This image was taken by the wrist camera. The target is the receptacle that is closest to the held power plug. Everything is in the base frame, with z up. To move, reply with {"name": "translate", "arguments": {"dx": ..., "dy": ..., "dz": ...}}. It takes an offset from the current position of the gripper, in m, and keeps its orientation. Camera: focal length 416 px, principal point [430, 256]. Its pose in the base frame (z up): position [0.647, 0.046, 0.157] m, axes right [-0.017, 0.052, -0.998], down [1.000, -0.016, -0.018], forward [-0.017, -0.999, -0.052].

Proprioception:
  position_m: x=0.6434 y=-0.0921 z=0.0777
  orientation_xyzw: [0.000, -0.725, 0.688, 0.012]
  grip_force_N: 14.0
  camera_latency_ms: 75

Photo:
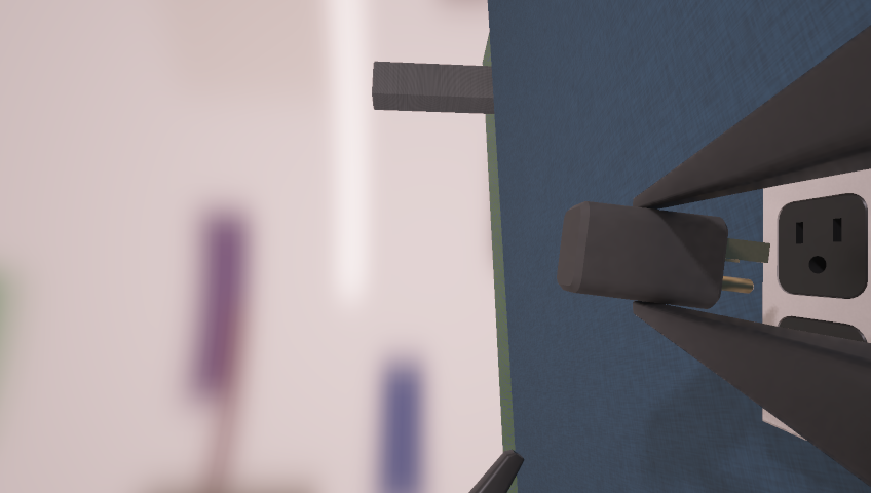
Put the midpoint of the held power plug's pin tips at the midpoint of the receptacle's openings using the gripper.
{"name": "translate", "arguments": {"dx": -0.0076, "dy": 0.0014, "dz": -0.0216}}
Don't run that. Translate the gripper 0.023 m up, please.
{"name": "translate", "arguments": {"dx": 0.0000, "dy": 0.0000, "dz": 0.0230}}
